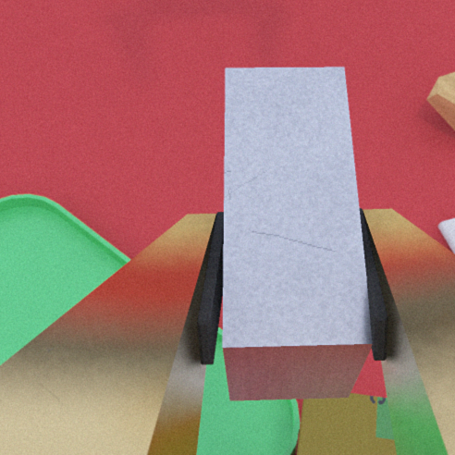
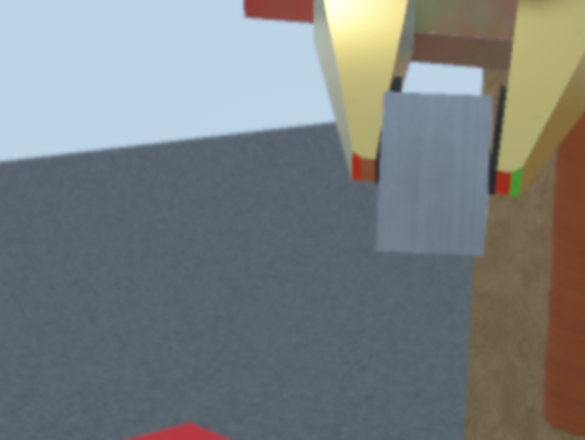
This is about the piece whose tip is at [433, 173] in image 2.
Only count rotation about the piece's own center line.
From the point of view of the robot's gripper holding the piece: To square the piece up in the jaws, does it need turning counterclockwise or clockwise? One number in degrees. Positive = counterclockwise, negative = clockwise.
3
